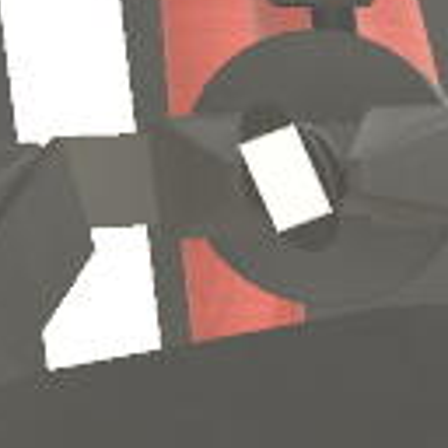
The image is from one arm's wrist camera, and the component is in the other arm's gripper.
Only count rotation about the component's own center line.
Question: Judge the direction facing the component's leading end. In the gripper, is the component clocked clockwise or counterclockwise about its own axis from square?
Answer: Counterclockwise

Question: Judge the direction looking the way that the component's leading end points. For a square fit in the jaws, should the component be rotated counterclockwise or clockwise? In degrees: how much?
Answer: Counterclockwise, 18°

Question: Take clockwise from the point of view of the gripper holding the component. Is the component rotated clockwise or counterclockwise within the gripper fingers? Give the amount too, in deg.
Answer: Clockwise, 18°
